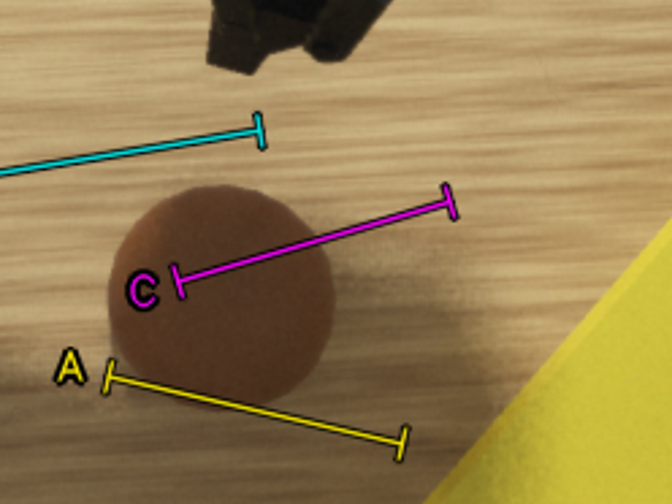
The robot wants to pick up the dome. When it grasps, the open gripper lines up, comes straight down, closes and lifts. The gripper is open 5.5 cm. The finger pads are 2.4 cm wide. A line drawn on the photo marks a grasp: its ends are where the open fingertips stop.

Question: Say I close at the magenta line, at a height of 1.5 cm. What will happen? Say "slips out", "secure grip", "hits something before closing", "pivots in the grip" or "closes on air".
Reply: hits something before closing
